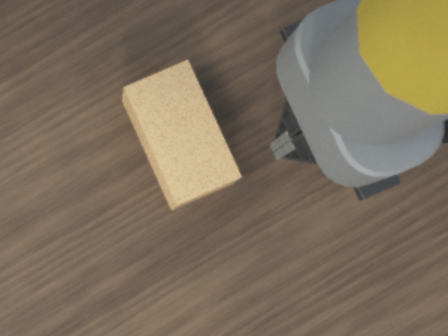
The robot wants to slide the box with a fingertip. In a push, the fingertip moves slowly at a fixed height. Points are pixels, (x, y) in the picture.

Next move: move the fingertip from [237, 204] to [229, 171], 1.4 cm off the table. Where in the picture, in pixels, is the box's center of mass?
[179, 137]

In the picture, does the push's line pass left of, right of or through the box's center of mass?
Right of it

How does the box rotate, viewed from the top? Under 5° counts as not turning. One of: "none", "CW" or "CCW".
CCW
